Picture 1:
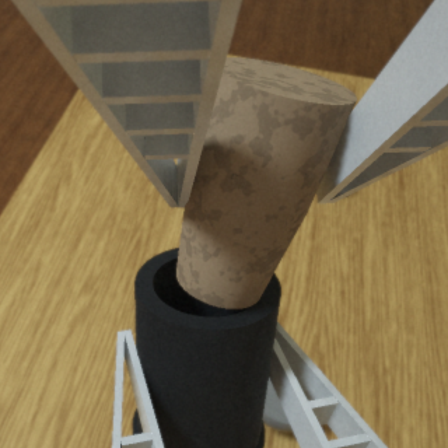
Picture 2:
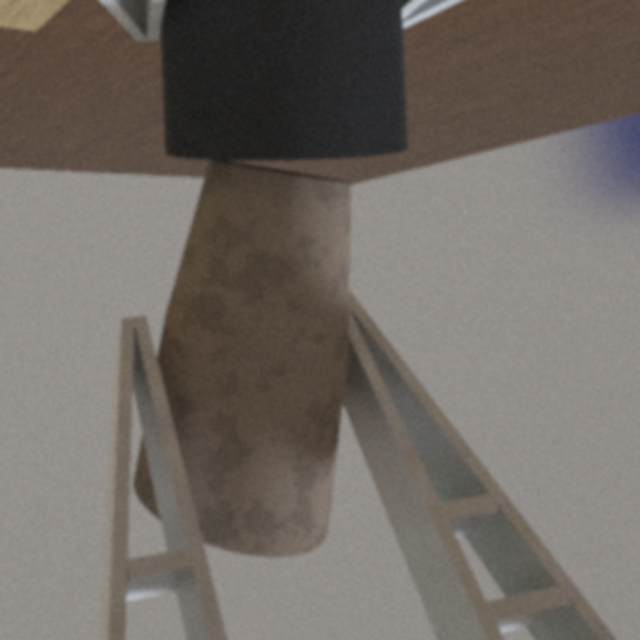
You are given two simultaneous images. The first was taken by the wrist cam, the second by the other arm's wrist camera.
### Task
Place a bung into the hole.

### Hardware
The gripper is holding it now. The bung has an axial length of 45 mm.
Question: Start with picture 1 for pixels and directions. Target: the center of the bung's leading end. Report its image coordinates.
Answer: (218, 281)
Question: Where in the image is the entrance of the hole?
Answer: (207, 282)
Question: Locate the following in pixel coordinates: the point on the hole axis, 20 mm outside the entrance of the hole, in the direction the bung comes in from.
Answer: (211, 205)
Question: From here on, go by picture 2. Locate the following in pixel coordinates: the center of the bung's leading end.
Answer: (279, 170)
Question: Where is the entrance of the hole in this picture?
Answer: (282, 149)
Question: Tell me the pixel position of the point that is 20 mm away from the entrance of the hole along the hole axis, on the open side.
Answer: (287, 289)
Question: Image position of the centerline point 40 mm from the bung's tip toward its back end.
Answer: (234, 460)
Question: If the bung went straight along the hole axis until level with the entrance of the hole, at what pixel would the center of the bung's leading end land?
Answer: (278, 152)
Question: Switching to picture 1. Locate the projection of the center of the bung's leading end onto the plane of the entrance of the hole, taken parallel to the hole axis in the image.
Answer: (217, 291)
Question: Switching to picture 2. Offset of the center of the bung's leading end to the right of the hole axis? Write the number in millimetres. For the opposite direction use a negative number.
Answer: -0.5
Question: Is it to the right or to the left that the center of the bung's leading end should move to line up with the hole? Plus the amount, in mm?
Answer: Right, 0.5 mm
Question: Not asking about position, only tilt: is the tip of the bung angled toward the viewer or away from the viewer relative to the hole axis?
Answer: Away
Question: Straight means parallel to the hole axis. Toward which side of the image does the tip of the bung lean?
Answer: Right
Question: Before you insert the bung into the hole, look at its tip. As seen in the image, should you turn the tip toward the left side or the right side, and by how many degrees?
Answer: The left side, 11 degrees
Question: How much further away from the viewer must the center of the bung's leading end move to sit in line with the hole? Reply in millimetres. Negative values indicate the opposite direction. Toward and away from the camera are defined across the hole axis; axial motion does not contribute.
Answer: 3.8
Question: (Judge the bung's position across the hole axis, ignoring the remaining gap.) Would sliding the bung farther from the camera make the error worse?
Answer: No
